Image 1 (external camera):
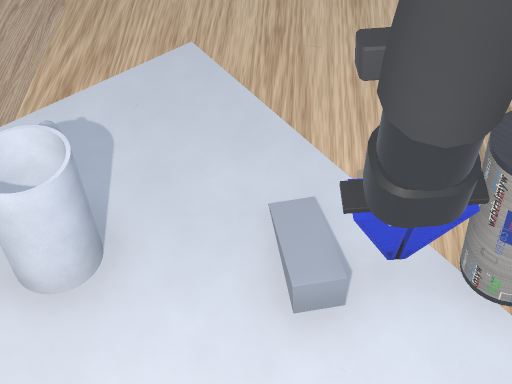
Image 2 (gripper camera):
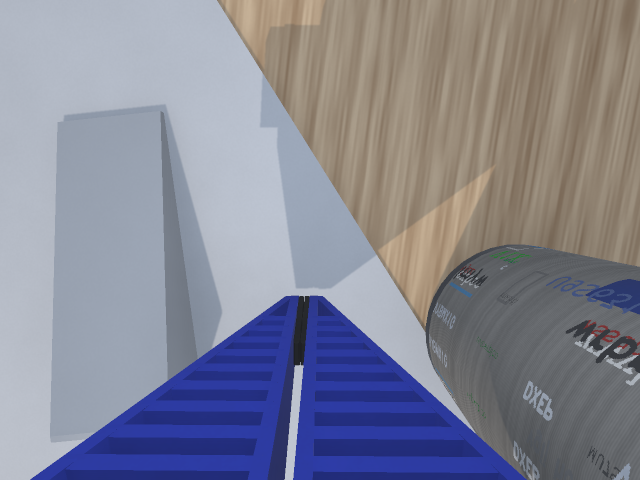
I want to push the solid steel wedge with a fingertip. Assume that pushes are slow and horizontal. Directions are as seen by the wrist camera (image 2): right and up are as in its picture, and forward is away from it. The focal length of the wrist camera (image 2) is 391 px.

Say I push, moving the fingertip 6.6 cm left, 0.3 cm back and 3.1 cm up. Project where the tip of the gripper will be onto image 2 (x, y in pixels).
[111, 216]

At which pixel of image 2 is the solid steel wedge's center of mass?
[125, 302]

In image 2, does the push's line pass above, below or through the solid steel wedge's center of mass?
Above it

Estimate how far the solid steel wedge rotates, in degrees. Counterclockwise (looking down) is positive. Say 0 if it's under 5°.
31
